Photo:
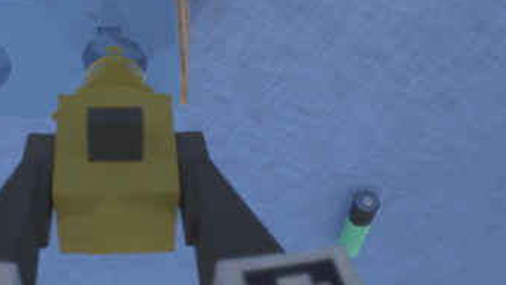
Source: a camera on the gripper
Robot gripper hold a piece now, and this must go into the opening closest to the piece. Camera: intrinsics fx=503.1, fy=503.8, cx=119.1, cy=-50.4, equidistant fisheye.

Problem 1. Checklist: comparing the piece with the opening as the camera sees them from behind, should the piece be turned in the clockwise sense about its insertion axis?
No

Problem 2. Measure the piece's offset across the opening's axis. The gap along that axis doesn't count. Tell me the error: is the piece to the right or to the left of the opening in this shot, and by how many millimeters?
To the right, 1.2 millimeters

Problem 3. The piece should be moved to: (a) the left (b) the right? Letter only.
a

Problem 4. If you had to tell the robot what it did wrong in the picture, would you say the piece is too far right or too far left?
I'd say it's too far right.

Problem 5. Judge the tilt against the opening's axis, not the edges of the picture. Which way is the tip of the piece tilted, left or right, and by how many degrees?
Left, 7 degrees

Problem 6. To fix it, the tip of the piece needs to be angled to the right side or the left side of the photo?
It needs to be angled to the right side.

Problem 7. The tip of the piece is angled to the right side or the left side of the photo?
It is angled to the left side.

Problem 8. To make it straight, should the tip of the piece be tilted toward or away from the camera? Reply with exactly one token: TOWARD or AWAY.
TOWARD
